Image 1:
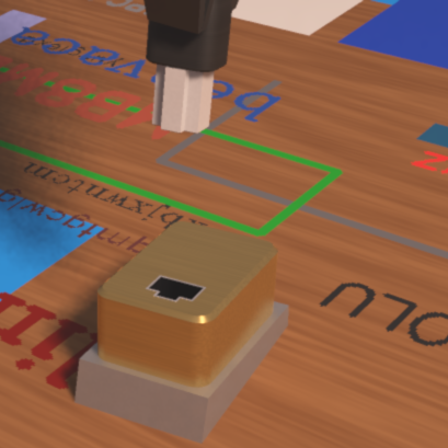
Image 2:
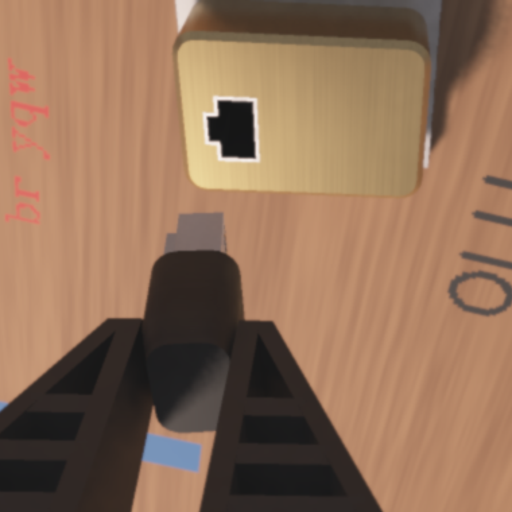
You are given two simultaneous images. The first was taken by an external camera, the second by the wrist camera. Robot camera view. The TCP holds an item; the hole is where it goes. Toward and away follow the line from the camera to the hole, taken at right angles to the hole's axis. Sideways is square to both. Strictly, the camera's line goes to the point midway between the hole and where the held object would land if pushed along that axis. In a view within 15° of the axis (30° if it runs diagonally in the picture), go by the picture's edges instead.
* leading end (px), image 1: (180, 126)
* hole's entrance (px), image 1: (175, 288)
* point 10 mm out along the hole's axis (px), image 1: (177, 252)
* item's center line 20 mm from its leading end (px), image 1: (187, 41)
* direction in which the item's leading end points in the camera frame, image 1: [-0.05, 0.90, 0.43]
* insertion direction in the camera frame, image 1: [0.01, 0.86, 0.51]
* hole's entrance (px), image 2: (237, 129)
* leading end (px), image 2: (205, 245)
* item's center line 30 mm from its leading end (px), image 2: (194, 368)
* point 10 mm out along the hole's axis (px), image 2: (230, 153)
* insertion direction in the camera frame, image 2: [-0.01, -0.63, 0.78]
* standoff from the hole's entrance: 43.1 mm
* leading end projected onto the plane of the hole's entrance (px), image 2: (239, 127)
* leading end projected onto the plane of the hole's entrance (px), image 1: (174, 286)
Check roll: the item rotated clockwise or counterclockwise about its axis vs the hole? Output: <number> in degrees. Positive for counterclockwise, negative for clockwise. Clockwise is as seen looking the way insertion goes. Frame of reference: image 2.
1.3
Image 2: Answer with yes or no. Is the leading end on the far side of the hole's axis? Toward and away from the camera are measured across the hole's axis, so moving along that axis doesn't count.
no
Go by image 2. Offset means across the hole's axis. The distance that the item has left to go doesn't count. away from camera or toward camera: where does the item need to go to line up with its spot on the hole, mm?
away from camera, 0.7 mm
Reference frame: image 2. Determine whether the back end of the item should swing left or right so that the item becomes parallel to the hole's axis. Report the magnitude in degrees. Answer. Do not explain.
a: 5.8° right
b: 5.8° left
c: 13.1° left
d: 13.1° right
b
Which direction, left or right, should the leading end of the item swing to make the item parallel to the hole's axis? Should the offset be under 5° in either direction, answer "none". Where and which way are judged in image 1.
none
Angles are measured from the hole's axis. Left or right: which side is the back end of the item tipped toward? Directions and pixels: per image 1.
Right
